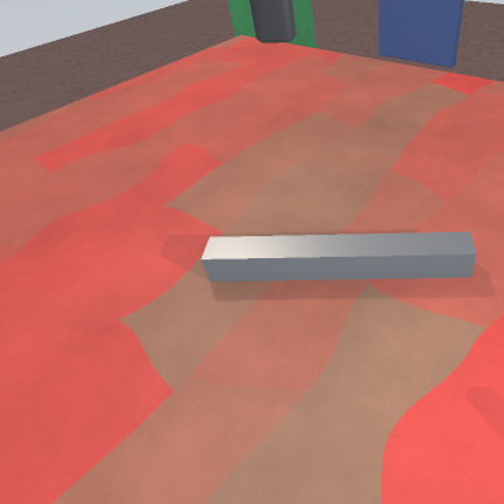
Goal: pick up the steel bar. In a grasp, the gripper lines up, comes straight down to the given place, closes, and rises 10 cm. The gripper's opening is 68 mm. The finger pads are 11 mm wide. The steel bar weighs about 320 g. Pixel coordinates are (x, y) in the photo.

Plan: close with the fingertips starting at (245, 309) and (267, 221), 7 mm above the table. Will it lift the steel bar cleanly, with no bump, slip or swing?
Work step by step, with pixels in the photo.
Way in: clear.
The fingers overlap it by 10 mm from their tips.
Width at the pads: 16 mm
Once gripped, the pads press on it head-on.
Weight: about 320 g
Center of mass: (338, 257), 44 mm horizontally from the middle of where it's gripped
The pads can hold that.
Answer: Yes
